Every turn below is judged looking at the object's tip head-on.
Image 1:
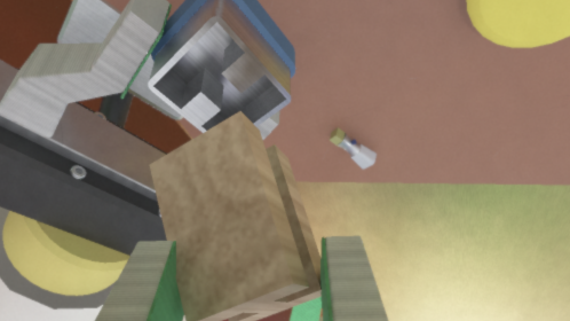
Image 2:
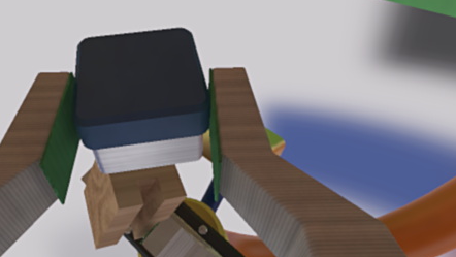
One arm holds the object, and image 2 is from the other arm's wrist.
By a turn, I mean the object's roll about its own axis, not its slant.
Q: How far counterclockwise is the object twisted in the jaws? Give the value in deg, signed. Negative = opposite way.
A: -22
